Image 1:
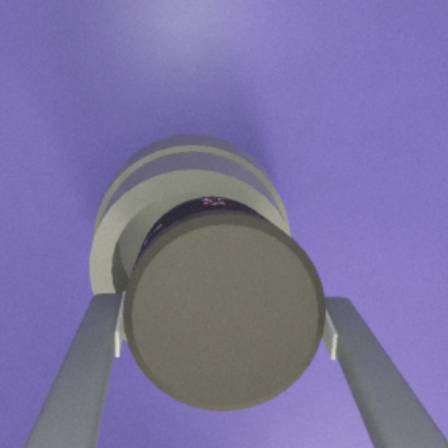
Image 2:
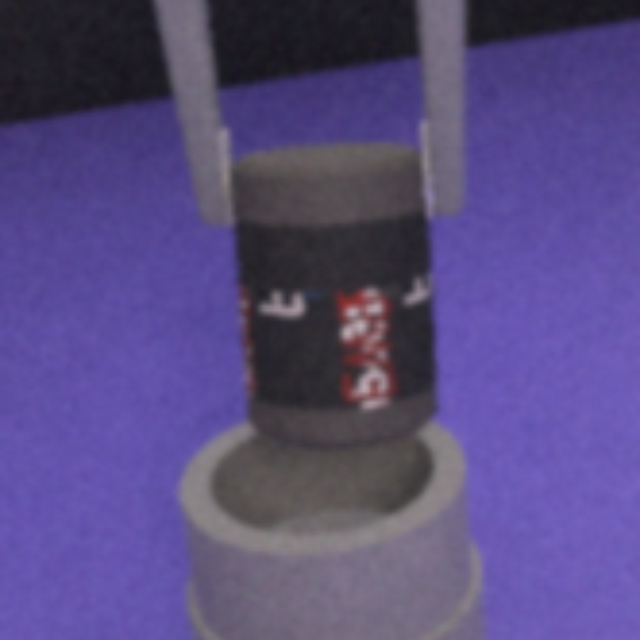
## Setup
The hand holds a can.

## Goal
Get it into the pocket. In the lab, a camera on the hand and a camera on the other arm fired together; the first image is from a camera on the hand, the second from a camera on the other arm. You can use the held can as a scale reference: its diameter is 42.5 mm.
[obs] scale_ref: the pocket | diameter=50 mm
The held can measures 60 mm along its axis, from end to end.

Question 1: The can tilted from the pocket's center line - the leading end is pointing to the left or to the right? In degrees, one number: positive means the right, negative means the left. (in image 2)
-3
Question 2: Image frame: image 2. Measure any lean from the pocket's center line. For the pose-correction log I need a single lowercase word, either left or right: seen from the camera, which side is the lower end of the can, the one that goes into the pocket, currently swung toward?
left
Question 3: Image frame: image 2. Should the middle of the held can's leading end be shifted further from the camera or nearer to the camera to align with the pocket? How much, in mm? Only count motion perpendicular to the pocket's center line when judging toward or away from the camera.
3.7 mm nearer
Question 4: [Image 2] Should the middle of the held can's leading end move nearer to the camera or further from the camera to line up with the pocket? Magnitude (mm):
3.7 mm nearer
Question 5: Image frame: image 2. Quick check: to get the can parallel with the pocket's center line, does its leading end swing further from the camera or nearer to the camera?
further
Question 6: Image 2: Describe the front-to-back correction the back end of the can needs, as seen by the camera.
Leaning toward the camera
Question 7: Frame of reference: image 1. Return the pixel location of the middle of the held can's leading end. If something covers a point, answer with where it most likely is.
[211, 269]
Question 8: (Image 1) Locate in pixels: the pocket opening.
[192, 272]
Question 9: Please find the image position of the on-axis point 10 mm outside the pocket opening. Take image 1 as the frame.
[193, 284]
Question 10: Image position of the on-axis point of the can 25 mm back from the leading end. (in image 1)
[215, 285]
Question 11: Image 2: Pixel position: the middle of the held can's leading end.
[343, 419]
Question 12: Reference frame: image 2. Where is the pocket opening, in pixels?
[322, 470]
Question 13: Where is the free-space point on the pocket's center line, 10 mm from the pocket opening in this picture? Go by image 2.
[317, 431]
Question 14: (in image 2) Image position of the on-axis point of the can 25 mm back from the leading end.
[337, 310]
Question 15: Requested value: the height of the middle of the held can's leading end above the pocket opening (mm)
10.0
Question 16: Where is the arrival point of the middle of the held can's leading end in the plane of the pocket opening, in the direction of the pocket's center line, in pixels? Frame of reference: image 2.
[347, 459]
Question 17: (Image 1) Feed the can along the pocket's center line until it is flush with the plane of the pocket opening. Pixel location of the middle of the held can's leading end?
[209, 257]
